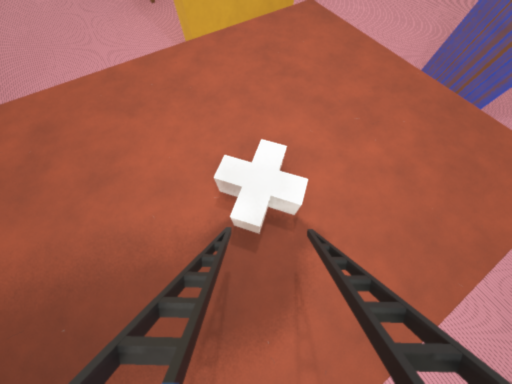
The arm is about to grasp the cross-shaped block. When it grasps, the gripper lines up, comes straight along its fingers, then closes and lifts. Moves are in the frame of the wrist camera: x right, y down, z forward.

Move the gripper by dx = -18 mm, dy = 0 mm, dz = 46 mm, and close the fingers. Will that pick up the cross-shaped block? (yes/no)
yes
